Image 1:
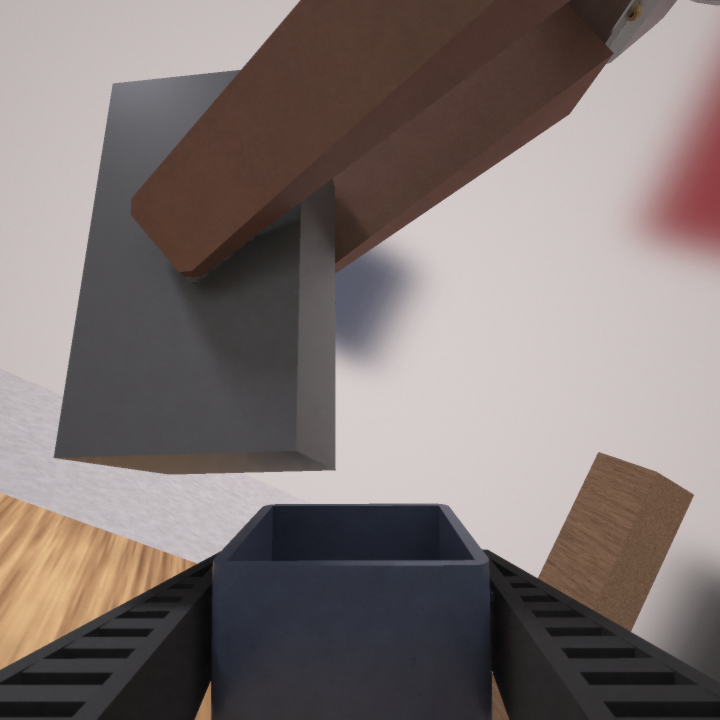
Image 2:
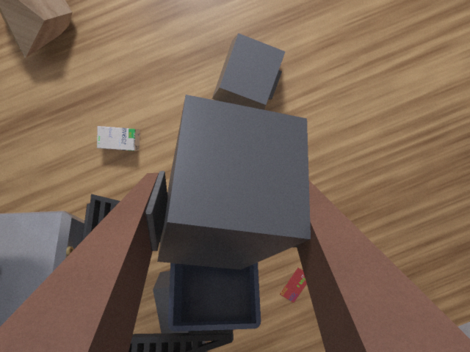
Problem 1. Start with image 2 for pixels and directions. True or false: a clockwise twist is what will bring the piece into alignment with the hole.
False

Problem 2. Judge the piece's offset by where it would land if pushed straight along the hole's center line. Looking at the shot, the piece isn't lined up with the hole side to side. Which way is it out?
Left

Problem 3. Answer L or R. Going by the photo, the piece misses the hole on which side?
L

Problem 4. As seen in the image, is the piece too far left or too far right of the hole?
Too far left

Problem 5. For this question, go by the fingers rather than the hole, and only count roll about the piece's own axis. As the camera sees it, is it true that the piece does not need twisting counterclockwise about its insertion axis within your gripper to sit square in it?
No

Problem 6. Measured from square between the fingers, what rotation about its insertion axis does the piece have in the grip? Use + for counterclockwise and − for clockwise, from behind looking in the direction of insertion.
-5°

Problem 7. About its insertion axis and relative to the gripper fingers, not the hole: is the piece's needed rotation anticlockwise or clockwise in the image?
anticlockwise

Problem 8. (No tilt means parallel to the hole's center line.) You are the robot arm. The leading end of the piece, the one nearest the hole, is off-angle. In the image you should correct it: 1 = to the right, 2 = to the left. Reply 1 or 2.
1

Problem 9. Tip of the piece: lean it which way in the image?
Right

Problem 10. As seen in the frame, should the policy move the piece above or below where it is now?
Below
